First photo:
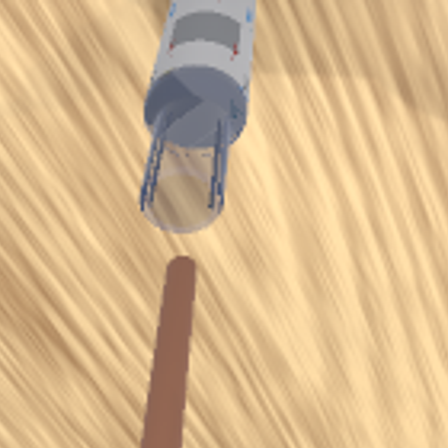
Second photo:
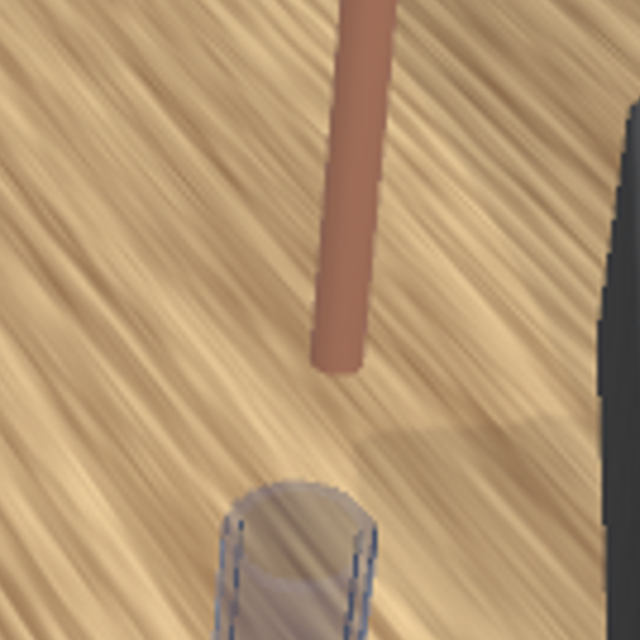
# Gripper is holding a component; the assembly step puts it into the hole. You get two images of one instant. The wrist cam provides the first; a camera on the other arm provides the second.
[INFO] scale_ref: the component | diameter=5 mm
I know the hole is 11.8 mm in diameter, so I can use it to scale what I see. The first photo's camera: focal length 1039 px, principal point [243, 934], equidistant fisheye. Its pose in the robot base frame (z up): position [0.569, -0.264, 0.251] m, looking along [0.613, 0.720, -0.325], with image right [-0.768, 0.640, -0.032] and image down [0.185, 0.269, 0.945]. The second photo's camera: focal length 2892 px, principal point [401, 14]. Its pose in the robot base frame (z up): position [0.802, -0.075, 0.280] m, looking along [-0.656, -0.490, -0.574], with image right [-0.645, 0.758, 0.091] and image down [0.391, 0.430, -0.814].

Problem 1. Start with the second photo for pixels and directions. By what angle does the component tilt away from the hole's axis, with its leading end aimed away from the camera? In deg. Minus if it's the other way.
-11
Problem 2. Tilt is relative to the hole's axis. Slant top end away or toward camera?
toward
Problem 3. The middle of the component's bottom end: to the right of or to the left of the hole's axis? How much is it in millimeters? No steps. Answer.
right, 1.7 mm
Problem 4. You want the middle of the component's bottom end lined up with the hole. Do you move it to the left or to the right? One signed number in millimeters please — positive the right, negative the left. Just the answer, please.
-1.7
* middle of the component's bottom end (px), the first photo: [181, 268]
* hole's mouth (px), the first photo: [181, 201]
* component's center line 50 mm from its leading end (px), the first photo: [164, 420]
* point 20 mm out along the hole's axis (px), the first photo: [172, 259]
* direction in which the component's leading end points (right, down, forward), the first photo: [0.00, -0.87, 0.50]
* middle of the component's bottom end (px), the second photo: [336, 361]
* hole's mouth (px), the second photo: [299, 535]
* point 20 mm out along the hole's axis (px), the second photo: [315, 380]
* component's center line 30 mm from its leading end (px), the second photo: [363, 63]
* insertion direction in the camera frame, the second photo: [-0.09, 0.81, 0.57]
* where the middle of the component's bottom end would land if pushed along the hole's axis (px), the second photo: [317, 537]
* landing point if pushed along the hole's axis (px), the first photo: [191, 202]
